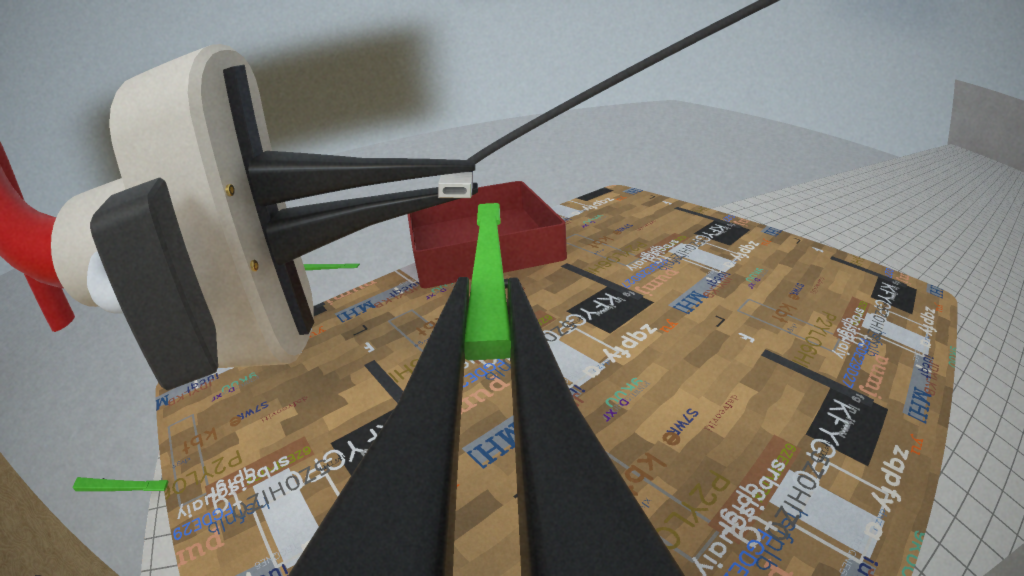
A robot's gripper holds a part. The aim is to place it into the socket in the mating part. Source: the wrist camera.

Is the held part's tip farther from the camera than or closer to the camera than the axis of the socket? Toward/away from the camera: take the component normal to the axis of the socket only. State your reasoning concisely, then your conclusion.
Tip at (488, 205), socket at (454, 190)
Gap along the axis ≈ 0.2 mm
Pushed straight in, it lands at (488, 205)
Its miss has a component of 10.7 px farther from the camera
Scale that way ≈ 2.47 px/mm
Offset = 10.7 / 2.47 = 4.3 mm
Answer: Farther

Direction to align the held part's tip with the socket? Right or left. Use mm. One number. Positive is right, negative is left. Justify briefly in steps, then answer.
Tip at (488, 205), socket at (454, 190)
Gap along the axis ≈ 0.2 mm
Pushed straight in, it lands at (488, 205)
Its miss has a component of 35.8 px right
Scale that way ≈ 2.62 px/mm
Offset = 35.8 / 2.62 = 13.7 mm
Answer: -13.7

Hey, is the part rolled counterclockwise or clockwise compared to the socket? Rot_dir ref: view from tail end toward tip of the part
Counterclockwise
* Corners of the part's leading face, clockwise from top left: (478, 204), (498, 202), (498, 207), (479, 208)
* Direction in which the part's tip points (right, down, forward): [-0.03, -0.49, 0.87]
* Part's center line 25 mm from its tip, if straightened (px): (488, 230)
